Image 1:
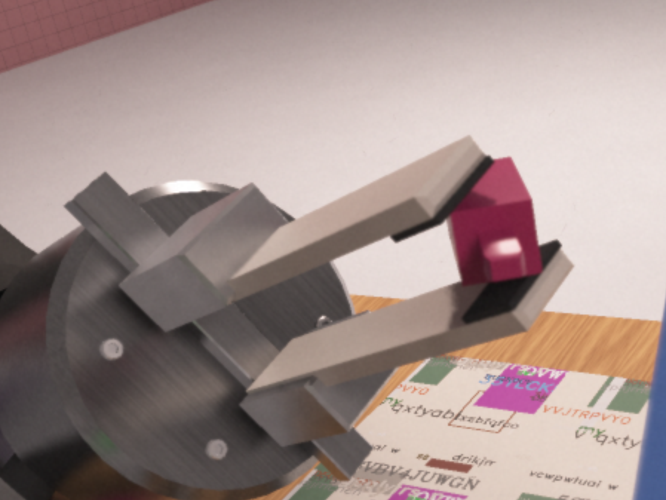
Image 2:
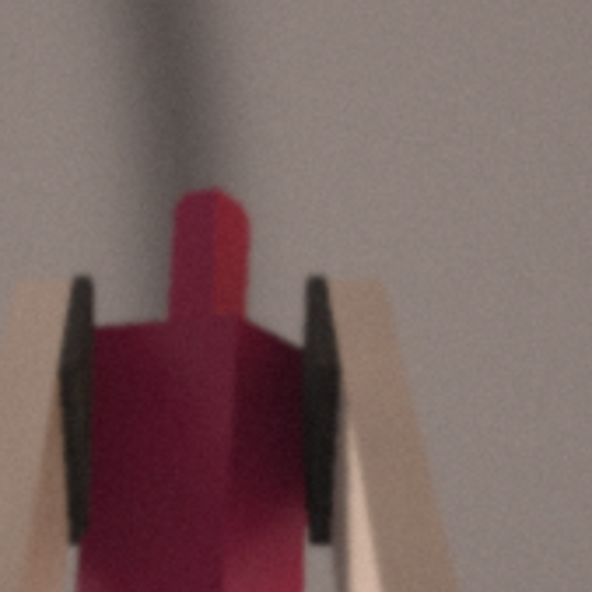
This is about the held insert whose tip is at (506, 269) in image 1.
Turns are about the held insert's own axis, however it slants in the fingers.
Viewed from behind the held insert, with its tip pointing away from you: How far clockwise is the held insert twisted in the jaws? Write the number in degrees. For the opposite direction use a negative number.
-30

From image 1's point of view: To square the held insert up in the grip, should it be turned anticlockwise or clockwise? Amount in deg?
Anticlockwise, 30°

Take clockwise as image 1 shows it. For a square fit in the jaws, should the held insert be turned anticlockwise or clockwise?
Anticlockwise

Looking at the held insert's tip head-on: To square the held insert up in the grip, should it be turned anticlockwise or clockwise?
Anticlockwise
